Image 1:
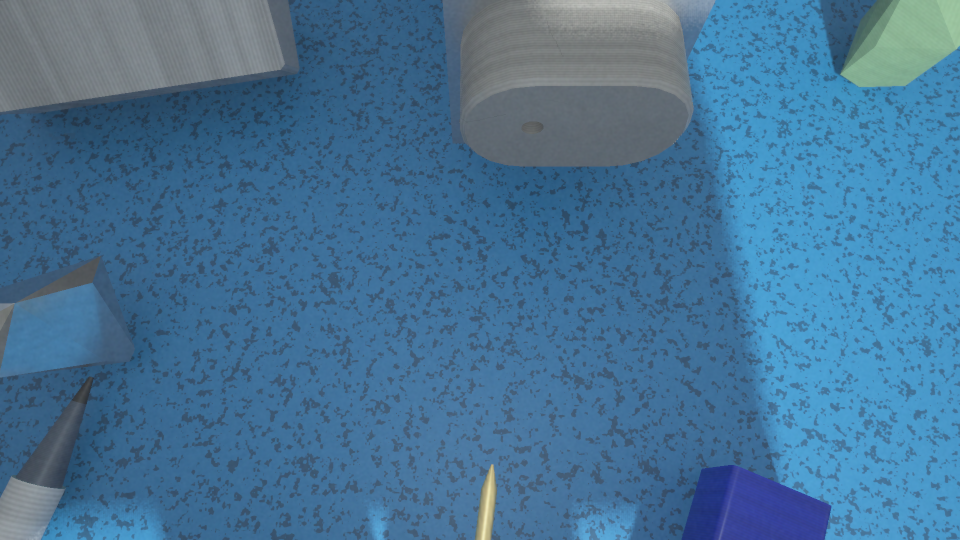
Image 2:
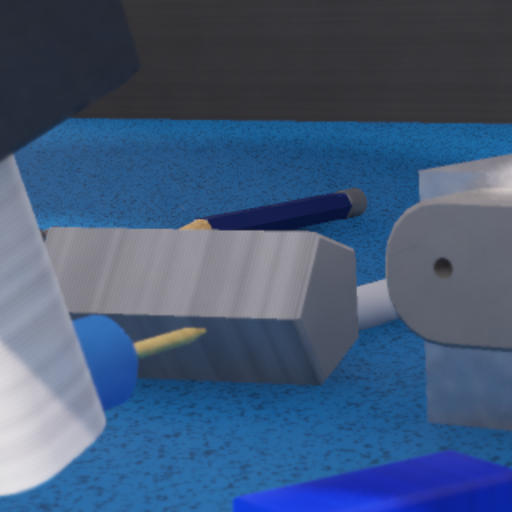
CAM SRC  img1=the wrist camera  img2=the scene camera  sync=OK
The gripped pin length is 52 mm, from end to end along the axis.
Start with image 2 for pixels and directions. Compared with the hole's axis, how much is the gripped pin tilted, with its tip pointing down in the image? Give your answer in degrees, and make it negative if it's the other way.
-1
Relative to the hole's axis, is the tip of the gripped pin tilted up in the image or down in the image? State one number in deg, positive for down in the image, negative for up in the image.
-1
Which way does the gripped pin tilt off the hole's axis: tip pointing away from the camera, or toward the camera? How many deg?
Toward, 8°
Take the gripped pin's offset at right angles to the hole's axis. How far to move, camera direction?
6.1 mm toward the camera.
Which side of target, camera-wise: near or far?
Far.
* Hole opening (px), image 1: (532, 127)
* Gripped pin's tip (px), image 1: (492, 464)
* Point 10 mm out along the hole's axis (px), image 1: (534, 191)
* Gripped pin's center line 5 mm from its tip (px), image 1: (486, 509)
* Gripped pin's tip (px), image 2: (205, 330)
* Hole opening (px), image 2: (443, 268)
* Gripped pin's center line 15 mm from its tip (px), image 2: (108, 359)
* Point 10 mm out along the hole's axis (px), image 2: (404, 279)
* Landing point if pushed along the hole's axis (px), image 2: (407, 274)
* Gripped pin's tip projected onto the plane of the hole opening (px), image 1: (489, 132)
